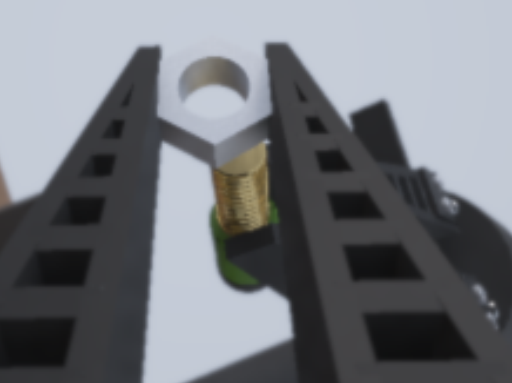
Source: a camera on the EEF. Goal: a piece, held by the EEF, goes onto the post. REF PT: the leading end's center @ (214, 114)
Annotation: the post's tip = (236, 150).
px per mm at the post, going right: 5.1
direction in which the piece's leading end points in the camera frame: [0.02, 0.56, 0.83]
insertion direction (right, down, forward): [0.09, 0.67, 0.74]
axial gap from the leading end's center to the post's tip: 9.9 mm
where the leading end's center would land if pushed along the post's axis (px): (218, 144)

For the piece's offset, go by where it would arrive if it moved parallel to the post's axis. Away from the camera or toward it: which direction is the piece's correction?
Toward the camera.

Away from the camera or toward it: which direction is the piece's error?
Away from the camera.

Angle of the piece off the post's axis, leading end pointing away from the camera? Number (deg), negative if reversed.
9
